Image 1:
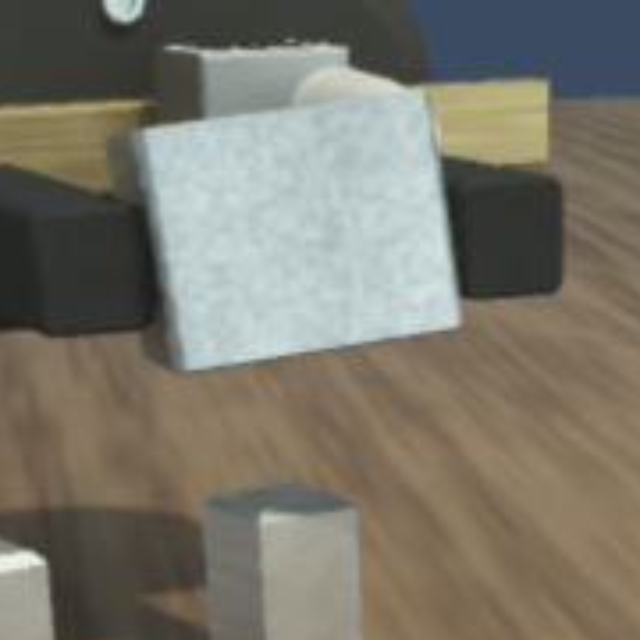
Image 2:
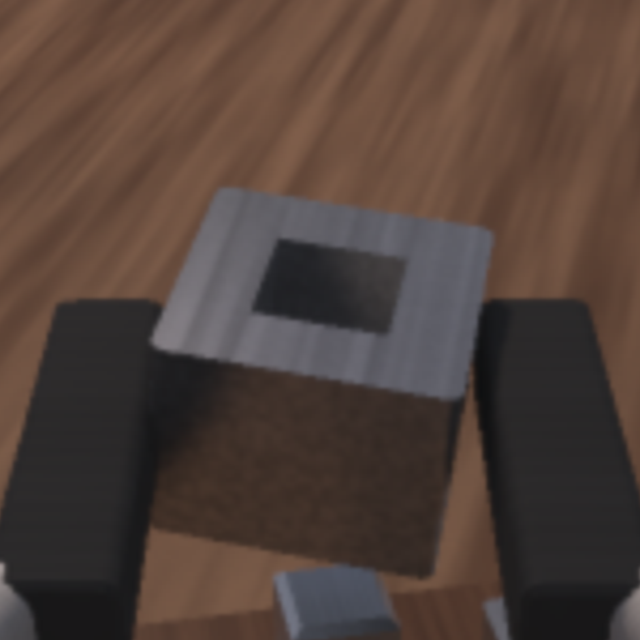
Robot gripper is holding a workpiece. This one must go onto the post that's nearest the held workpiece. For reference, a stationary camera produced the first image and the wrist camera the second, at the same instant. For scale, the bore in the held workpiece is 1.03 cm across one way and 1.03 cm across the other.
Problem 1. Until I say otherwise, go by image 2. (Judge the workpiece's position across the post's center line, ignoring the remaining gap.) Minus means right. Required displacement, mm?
-2 mm
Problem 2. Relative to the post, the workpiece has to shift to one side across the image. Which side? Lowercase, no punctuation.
right
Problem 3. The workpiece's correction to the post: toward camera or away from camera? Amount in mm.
Toward camera, 1 mm.
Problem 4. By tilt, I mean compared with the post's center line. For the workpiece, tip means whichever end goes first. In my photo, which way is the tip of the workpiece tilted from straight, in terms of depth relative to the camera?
Away from the camera
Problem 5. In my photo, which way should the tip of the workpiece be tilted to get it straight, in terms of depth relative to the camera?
Toward the camera
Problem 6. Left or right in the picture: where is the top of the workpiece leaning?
Right
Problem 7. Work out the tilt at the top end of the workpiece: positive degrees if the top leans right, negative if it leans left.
+4°
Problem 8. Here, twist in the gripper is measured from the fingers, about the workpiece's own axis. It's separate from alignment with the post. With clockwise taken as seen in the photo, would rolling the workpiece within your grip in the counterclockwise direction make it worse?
No
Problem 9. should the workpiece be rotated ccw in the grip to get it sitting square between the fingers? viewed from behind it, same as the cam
yes
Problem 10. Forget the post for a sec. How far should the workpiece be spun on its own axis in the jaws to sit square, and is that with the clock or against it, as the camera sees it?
10 degrees against the clock
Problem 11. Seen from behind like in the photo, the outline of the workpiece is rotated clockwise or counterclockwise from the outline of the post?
clockwise
